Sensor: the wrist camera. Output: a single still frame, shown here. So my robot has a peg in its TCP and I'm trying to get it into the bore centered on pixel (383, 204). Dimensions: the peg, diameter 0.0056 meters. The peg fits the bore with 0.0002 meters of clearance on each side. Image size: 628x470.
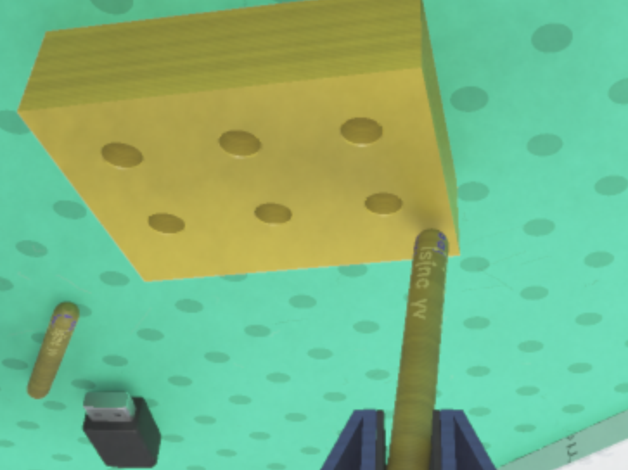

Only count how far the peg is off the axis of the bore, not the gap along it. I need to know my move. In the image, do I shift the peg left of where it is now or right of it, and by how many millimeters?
Left of it, 7.8 mm
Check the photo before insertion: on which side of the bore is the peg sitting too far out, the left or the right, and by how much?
The right, 7.8 mm
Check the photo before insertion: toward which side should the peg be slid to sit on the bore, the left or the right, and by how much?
The left, 7.8 mm
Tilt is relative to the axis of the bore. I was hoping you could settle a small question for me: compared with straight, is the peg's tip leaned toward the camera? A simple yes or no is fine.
No
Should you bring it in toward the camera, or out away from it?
In toward the camera
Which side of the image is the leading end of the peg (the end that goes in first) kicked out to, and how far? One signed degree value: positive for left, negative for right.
-6°
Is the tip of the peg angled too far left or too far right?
Too far right
